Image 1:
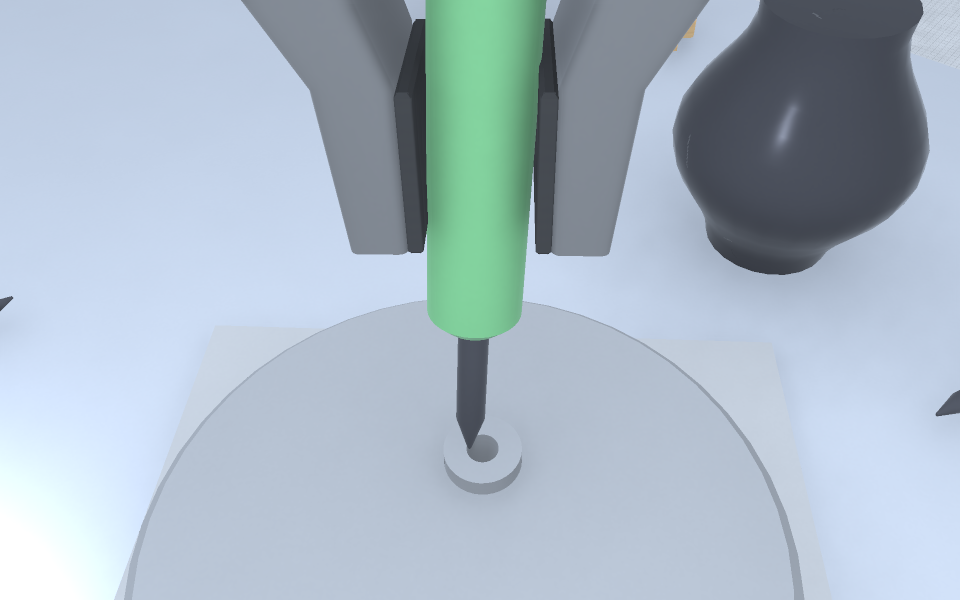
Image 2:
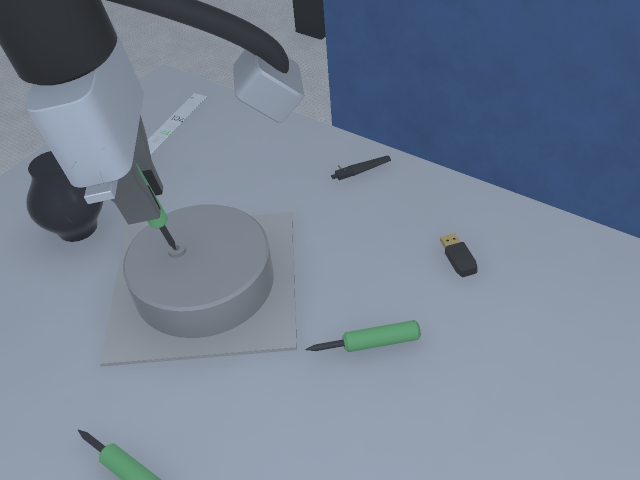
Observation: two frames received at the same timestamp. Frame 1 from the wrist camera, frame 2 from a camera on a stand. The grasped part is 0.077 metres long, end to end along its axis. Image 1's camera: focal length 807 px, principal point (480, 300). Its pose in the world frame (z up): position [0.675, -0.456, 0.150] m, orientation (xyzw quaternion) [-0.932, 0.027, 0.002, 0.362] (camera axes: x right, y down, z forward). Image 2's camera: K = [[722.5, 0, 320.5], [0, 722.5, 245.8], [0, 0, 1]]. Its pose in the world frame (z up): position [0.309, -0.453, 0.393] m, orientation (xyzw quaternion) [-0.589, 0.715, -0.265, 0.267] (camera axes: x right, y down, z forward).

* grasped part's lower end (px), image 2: (175, 249)
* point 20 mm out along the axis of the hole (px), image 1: (479, 373)
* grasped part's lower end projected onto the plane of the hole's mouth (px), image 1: (469, 447)
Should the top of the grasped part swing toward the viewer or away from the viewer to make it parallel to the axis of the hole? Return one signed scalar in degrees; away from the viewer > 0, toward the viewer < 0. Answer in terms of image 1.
-11.7
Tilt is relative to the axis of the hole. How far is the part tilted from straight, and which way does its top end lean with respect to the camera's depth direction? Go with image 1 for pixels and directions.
11.7 degrees, top end away from the camera
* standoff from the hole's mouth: 0.2 mm
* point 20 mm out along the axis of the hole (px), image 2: (169, 227)
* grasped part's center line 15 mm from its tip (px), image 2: (166, 234)
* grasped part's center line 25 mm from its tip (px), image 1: (473, 324)
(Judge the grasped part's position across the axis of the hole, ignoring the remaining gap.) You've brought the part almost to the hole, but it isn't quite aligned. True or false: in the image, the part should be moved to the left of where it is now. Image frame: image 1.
False
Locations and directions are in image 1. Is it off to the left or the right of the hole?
left
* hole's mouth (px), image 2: (176, 247)
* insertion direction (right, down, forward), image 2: [0.07, 0.69, 0.72]
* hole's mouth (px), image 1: (482, 448)
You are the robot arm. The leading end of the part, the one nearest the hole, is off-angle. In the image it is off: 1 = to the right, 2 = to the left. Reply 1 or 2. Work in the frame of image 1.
2
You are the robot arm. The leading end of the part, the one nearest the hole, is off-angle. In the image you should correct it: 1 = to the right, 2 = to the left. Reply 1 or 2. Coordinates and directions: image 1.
1
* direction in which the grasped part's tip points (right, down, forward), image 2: [0.28, 0.69, 0.67]
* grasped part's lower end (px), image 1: (469, 447)
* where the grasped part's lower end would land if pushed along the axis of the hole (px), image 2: (175, 250)
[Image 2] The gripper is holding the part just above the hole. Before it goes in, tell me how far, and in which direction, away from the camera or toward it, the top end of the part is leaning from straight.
6.0 degrees, away from the camera
